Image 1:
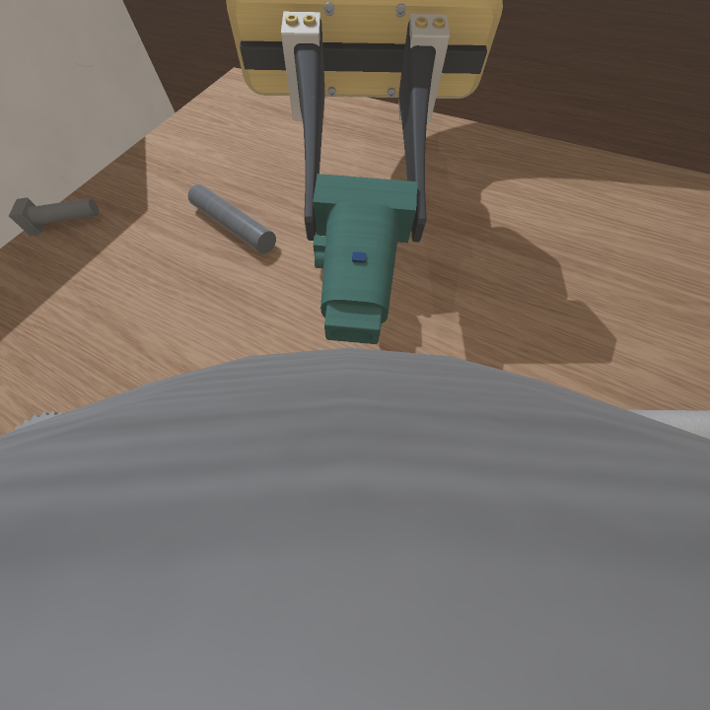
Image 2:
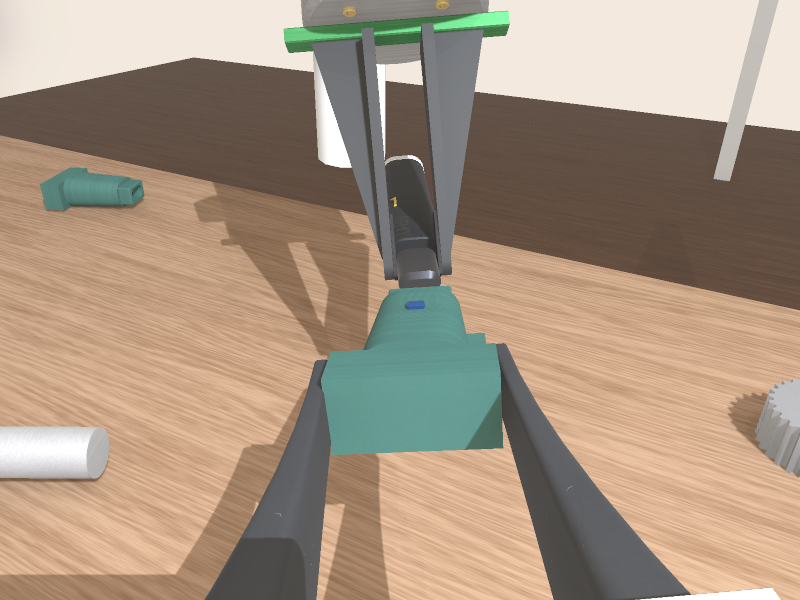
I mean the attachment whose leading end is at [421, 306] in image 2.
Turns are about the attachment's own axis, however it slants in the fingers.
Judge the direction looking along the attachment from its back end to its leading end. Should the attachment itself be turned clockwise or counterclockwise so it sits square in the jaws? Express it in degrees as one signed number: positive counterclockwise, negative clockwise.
0.1
